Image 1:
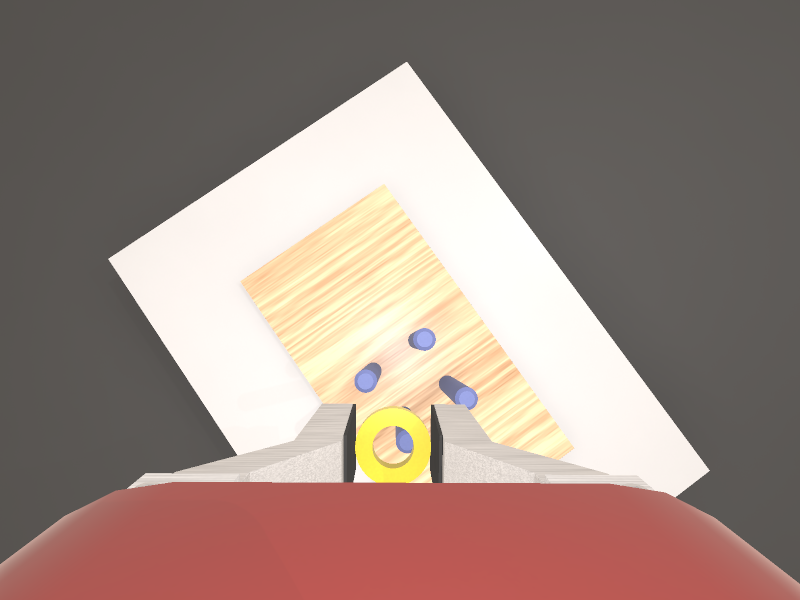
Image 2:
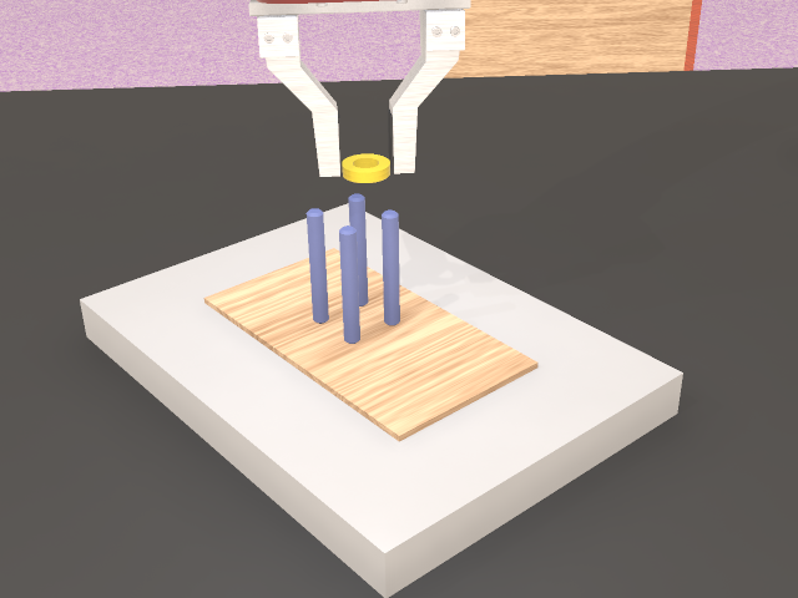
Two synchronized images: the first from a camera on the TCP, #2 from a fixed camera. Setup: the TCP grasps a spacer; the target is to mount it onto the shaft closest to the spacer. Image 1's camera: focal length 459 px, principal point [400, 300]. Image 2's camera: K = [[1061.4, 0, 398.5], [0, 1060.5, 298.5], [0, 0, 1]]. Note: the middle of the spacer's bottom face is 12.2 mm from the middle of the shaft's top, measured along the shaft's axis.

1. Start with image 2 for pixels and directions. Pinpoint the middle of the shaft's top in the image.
[356, 195]
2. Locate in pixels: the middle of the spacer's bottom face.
[366, 173]
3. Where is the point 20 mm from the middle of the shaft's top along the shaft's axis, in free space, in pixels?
[355, 156]
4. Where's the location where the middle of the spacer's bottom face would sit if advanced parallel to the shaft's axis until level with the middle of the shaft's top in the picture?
[366, 197]
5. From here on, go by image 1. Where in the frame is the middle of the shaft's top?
[407, 442]
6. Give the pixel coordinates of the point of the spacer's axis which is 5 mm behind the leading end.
[393, 446]
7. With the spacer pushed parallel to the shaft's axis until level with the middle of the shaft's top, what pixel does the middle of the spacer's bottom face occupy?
[393, 435]
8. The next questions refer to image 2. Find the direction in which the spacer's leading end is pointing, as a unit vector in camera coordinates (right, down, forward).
[0.01, 0.87, 0.50]
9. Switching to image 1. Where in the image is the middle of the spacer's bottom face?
[393, 443]
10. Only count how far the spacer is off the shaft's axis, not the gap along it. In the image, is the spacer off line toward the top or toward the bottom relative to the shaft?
Toward the top
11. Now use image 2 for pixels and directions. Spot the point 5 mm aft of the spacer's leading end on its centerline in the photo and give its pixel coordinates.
[365, 163]
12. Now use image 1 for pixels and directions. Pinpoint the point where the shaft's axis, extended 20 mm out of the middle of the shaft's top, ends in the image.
[409, 457]
